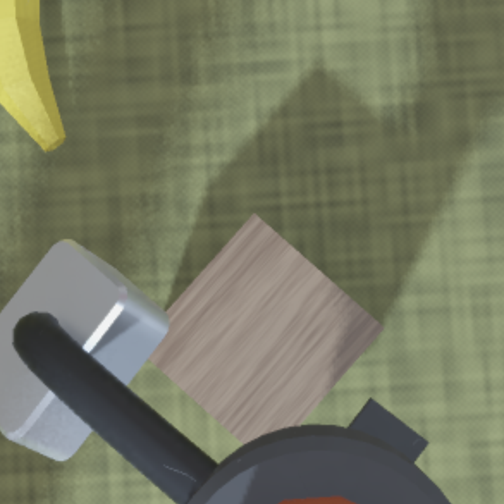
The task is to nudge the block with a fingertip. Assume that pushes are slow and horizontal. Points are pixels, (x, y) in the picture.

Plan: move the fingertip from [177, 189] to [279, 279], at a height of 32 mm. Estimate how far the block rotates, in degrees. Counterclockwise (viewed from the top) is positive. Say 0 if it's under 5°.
-16
